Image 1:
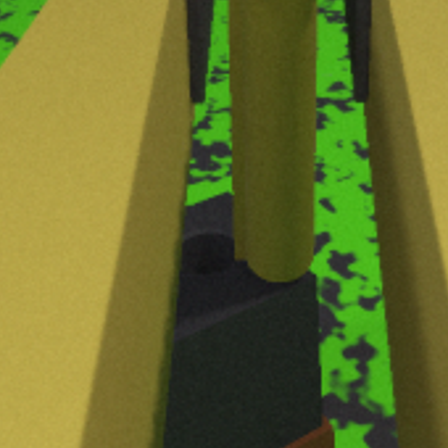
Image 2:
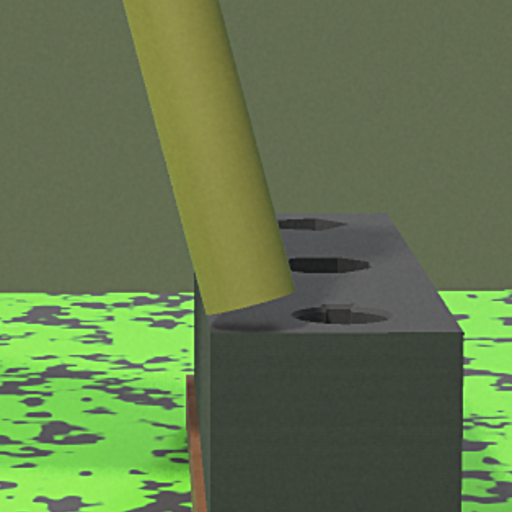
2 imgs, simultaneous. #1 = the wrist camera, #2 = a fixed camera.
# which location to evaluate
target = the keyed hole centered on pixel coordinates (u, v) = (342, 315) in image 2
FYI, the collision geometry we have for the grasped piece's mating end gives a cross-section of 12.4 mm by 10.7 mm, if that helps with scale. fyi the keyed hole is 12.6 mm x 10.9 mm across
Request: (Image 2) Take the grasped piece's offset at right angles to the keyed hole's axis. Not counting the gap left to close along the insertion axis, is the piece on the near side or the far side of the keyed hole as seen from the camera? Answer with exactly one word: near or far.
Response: near
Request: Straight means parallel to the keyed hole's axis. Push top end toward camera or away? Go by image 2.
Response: toward
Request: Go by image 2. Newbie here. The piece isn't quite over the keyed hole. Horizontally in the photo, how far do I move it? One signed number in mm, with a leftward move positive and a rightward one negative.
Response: -10.6 mm
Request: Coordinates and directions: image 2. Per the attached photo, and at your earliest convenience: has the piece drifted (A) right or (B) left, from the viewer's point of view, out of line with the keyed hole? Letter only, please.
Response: B
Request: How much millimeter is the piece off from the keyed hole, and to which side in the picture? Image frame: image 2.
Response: 10.6 mm to the left
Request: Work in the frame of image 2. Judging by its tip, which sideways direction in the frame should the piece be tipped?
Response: Left
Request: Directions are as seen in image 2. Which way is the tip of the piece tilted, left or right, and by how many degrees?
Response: Right, 15 degrees
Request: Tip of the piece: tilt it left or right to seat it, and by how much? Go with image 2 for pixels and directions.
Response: Left by 15°
